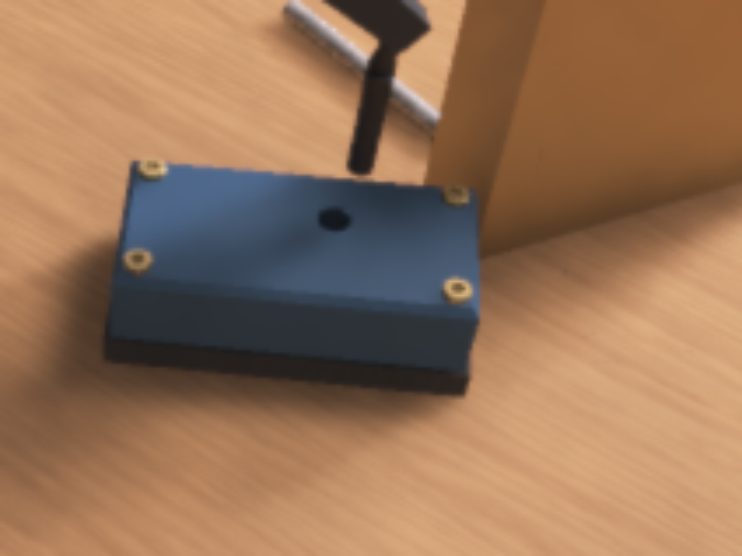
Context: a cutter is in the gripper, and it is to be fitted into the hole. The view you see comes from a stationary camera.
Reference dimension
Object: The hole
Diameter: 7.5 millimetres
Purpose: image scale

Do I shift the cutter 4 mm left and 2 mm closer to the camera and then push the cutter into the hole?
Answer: Yes. It's already straight, so go ahead.

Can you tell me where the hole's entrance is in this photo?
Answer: [334, 218]

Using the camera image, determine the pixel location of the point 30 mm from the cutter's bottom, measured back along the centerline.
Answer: [382, 64]

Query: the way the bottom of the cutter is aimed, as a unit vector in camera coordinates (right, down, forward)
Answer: [-0.01, 0.58, 0.81]

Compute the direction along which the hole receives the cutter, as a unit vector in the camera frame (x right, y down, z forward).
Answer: [0.01, 0.60, 0.80]

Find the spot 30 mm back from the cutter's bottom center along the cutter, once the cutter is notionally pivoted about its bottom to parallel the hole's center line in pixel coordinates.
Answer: [379, 61]

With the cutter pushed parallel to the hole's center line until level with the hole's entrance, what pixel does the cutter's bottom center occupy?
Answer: [350, 216]

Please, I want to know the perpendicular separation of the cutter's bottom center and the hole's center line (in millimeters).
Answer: 4 mm
